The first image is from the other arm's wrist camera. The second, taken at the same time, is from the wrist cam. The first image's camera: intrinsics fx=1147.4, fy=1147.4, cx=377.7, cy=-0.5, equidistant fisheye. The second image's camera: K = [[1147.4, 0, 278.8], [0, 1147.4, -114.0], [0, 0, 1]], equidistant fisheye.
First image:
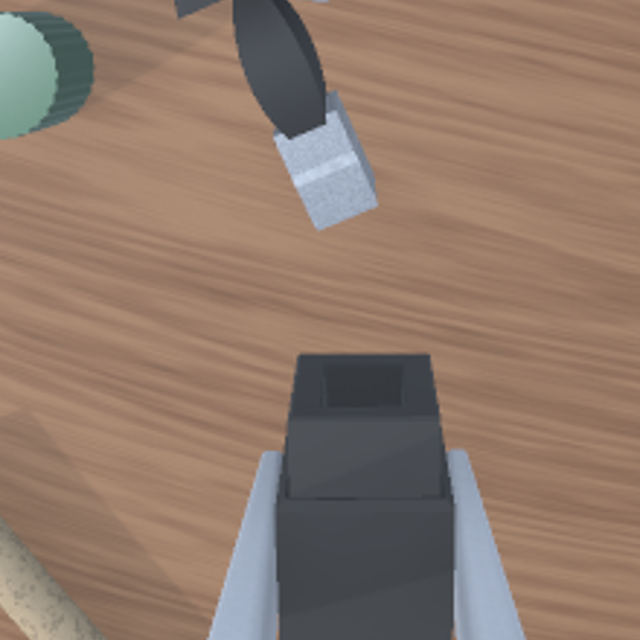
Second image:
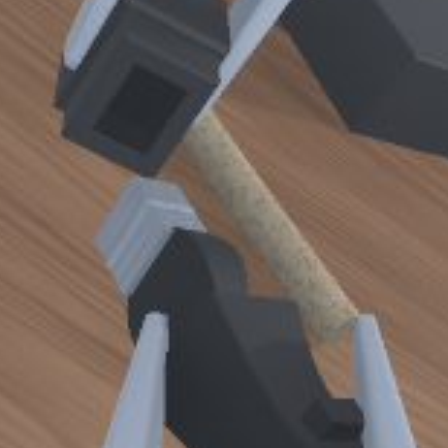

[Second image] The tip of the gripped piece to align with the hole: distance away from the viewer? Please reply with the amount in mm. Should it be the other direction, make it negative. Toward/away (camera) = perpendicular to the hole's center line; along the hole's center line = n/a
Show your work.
The second image: tip at (134, 210), hole at (139, 111)
The first image: tip at (347, 203), hole at (363, 383)
Let g be the gap along the axis, d the offset away from the second image's camera, and s the offset to the right in the second image
s ≈ -0.2 mm
In the second image it looks 13.0 mm out along the axis: 0.5 g + 0.86 d = 13.0
In the first image it looks 19.3 mm out along the axis: 0.93 g + 0.33 d - 0.17 s = 19.3
Solving: g = 19.3 mm, d = 3.9 mm
=> -3.9

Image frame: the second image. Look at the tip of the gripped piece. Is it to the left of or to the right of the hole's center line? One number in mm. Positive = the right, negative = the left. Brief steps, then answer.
Tip at (134, 210), hole at (139, 111)
Gap along the axis ≈ 19.4 mm
Pushed straight in, it lands at (137, 133)
Its miss has a component of 1.5 px to the left
Scale that way ≈ 6.9 px/mm
Offset = 1.5 / 6.9 = 0.2 mm
=> -0.2

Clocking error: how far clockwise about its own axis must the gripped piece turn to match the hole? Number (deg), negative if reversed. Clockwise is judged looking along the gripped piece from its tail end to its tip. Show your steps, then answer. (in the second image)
Across its tip, its midline runs from (115, 239) to (154, 179)
Matched to the hole, that would run from (115, 239) to (154, 179)
So it's rolled about 0°
=> 0

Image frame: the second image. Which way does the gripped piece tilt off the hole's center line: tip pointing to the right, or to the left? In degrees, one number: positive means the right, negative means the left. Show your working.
Tip at (134, 210)
30 mm back along its center line: (231, 375)
If it were straight, that would be at (130, 364)
The difference has a component of 102.9 px to the right
At about 9.0 px/mm, that's 102.9 / 9.0 = 11.4 mm
Its tail end leans asin(11.4 / 30) = 22° that way, so its tip points to the left
=> -22

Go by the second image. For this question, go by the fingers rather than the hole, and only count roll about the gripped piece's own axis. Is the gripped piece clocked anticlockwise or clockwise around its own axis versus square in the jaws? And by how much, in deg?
34° clockwise

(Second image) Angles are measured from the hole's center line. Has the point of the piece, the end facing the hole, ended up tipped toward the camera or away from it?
Toward the camera

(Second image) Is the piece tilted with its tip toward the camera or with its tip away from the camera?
It's tilted 8° with its tip toward the camera.
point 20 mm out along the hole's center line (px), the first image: (362, 205)
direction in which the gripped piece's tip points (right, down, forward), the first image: [0.40, 0.91, 0.11]
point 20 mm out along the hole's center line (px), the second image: (136, 188)
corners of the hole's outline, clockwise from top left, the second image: (135, 64), (187, 91), (143, 156), (92, 131)
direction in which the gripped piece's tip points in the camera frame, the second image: [-0.45, -0.43, 0.78]
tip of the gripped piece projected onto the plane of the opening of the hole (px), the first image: (349, 372)

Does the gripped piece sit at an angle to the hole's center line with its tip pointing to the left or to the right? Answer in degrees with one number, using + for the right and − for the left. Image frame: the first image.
23

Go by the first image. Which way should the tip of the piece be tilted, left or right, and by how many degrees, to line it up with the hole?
Left, 23 degrees
